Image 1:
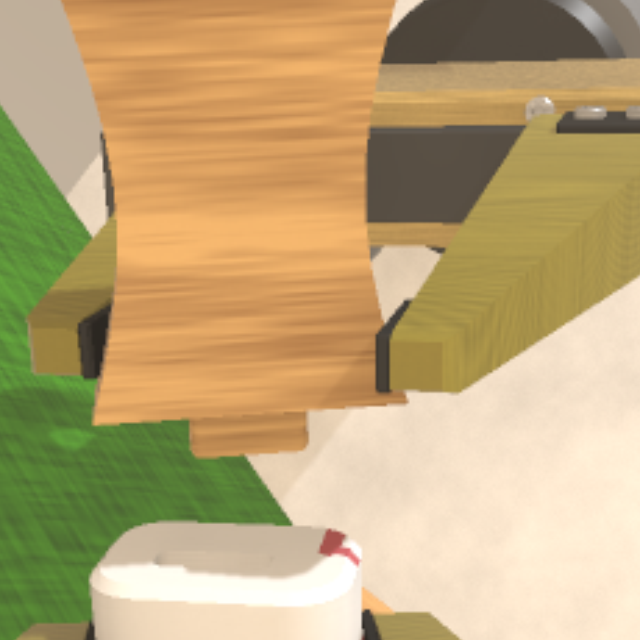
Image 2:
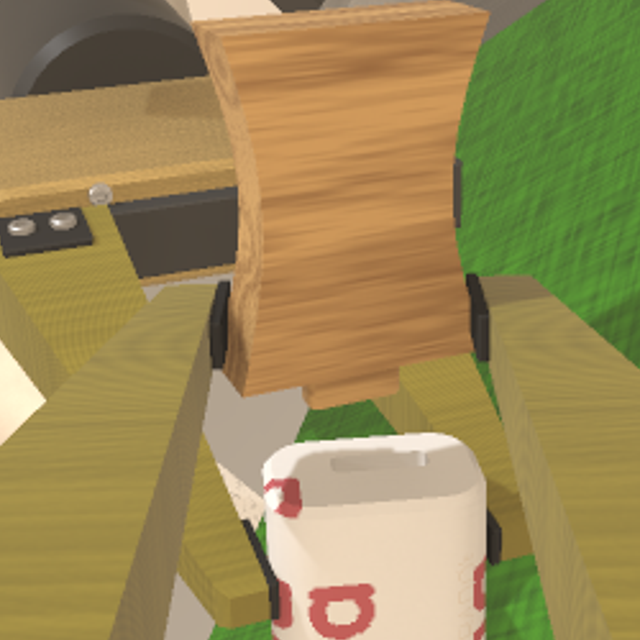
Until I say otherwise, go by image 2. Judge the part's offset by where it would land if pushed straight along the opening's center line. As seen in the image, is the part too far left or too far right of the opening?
Too far left
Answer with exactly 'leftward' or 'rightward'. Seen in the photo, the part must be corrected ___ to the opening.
rightward
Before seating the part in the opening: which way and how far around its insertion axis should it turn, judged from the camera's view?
clockwise 16.3°
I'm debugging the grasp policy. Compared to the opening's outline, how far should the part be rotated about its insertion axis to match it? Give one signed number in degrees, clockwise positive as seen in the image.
16.3°
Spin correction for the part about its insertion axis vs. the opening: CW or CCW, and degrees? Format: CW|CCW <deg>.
CW 16.3
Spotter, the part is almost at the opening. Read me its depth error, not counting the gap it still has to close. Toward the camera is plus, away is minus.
+4.0 mm
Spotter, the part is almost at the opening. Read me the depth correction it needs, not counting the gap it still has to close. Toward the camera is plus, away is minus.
-4.0 mm
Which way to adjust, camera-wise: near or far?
Far.
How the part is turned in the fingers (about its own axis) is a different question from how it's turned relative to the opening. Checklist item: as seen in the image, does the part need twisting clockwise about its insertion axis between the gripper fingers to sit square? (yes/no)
Yes
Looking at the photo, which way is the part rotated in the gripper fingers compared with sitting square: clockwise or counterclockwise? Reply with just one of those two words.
counterclockwise
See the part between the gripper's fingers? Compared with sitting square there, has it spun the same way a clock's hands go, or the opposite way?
It has spun the opposite way to a clock's hands, by 21.9°.
